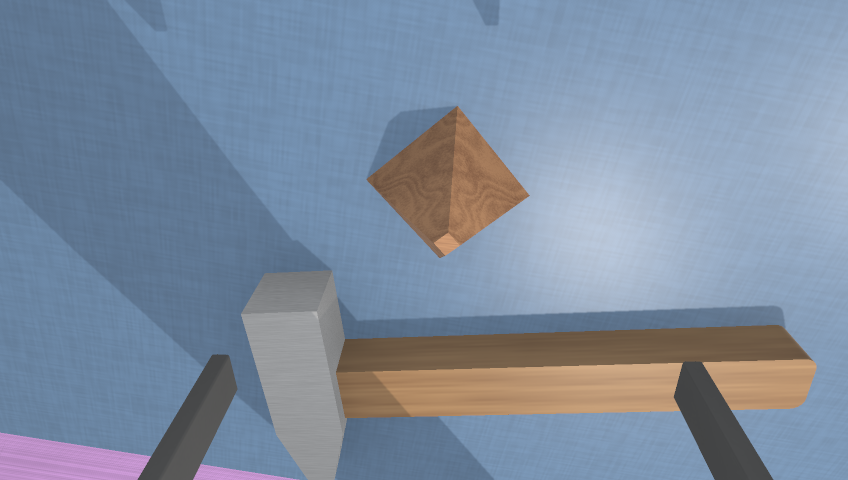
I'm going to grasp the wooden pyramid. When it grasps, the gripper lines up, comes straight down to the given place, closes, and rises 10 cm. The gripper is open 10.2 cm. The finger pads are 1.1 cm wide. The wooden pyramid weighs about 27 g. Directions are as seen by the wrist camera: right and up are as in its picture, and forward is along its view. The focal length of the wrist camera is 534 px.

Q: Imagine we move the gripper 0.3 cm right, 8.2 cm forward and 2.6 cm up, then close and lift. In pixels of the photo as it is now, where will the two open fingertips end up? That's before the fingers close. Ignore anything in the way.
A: [318, 253] and [583, 254]

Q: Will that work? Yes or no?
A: No
